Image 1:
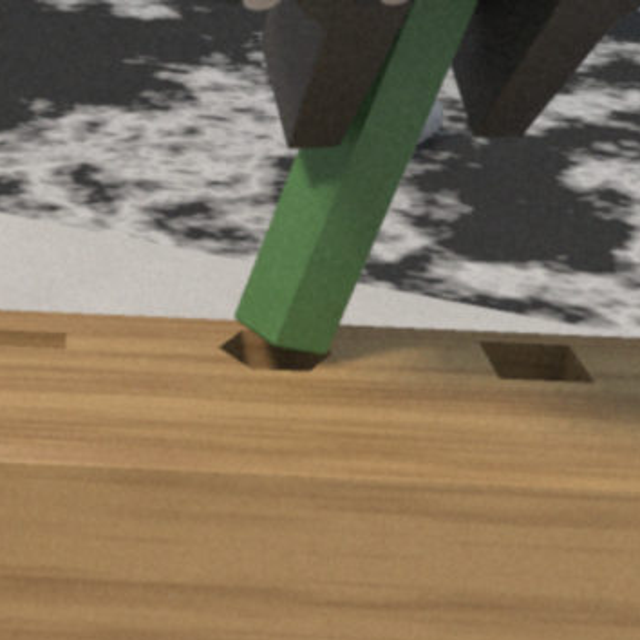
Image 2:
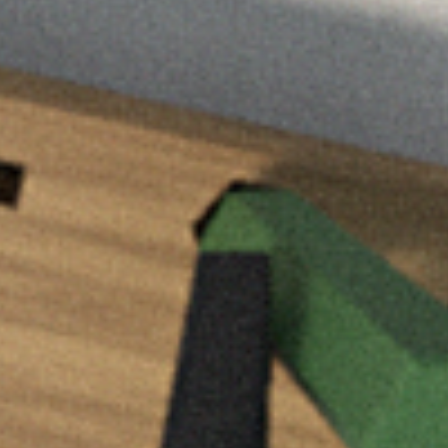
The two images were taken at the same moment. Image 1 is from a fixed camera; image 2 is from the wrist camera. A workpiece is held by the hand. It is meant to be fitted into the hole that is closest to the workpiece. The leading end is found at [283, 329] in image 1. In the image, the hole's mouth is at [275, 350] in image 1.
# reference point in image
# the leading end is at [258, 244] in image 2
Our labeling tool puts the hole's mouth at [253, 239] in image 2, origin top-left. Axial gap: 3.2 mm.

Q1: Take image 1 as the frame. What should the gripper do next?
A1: Tilt the workpiece's tail end 14 degrees left, pivoting on its leading end. Roll it 13 degrees clockwise, as seen from its tail end. Shift the workpiece 0.8 mm left. Then guide it straight in.
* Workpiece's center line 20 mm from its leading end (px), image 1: [336, 199]
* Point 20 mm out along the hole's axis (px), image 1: [291, 214]
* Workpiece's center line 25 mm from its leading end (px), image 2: [313, 297]
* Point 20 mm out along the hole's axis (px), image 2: [251, 264]
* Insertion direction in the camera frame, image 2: [-0.02, -0.04, 1.00]
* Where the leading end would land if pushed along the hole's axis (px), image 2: [258, 240]
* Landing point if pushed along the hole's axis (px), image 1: [280, 350]
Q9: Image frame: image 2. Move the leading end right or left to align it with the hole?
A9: Left
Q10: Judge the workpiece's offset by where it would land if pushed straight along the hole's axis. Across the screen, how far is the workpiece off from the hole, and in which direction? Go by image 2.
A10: 0.7 mm to the right
